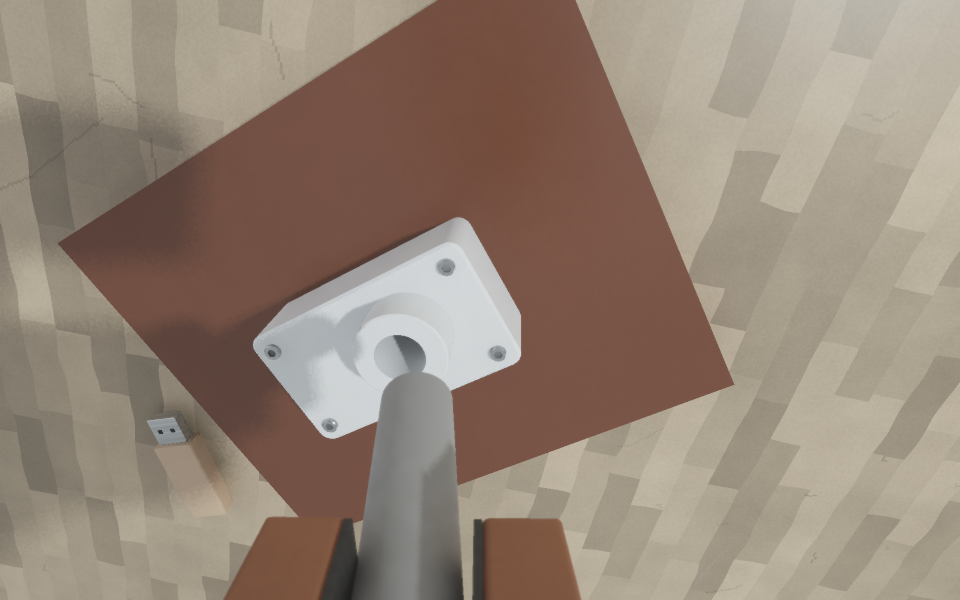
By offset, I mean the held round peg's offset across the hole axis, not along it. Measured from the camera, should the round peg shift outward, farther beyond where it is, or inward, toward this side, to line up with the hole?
Outward

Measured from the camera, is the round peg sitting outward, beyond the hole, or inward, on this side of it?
Inward

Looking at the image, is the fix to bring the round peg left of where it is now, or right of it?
The fix is to bring it left.

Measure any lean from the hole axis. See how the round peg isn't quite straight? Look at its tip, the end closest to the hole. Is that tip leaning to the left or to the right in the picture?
Left

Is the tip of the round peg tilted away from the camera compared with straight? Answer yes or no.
yes

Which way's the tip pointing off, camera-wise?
Away from the camera.

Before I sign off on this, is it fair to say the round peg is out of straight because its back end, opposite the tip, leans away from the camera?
No
